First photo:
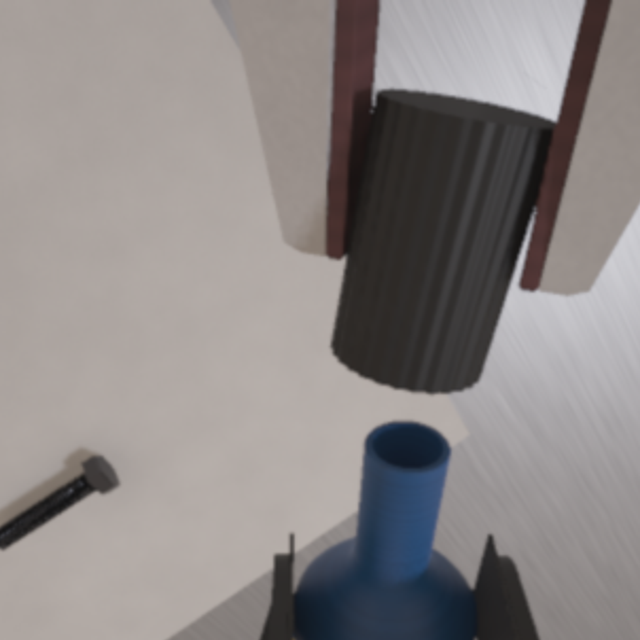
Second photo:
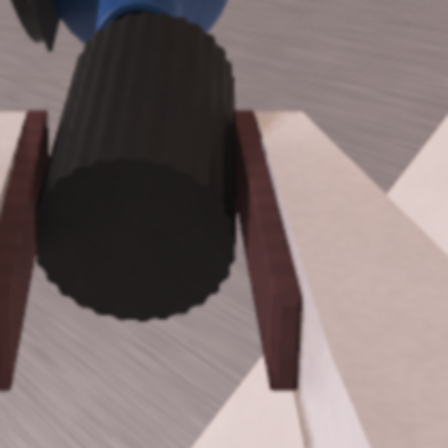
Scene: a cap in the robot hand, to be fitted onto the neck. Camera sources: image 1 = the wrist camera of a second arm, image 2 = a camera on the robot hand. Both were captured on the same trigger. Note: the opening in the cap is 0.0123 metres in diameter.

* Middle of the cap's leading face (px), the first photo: [405, 357]
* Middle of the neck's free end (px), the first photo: [407, 445]
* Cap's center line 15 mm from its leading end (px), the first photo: [441, 213]
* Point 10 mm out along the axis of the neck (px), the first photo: [417, 373]
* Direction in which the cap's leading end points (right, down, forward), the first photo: [-0.14, 0.80, 0.59]
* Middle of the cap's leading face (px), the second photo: [154, 83]
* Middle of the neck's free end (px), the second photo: [139, 44]
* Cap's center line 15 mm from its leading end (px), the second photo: [142, 173]
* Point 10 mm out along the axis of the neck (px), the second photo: [139, 77]
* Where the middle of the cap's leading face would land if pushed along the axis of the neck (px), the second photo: [152, 44]
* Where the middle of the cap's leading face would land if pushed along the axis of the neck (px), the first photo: [394, 442]
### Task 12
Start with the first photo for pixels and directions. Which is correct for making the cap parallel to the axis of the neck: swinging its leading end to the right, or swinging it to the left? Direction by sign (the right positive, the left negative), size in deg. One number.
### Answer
6
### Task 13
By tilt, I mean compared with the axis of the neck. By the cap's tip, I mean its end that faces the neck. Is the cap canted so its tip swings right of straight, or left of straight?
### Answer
Left
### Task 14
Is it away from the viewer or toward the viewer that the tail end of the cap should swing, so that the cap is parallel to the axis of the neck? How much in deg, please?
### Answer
Toward, 9 deg
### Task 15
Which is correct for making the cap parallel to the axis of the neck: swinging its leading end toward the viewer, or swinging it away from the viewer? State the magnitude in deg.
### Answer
Away, 9 deg
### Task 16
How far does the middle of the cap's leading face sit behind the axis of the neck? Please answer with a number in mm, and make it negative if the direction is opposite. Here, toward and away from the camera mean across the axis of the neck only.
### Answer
0.2
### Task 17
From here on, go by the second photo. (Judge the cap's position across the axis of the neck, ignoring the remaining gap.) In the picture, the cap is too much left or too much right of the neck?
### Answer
Too much right
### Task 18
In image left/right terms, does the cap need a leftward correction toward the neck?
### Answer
Yes
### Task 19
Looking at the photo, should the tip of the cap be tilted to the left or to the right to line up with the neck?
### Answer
To the left.
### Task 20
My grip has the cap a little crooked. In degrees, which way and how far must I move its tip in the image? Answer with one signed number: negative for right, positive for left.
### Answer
5°
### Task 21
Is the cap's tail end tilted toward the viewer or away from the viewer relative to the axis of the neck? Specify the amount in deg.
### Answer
Away, 10 deg
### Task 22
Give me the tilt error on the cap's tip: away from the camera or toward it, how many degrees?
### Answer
Toward the camera, 10°
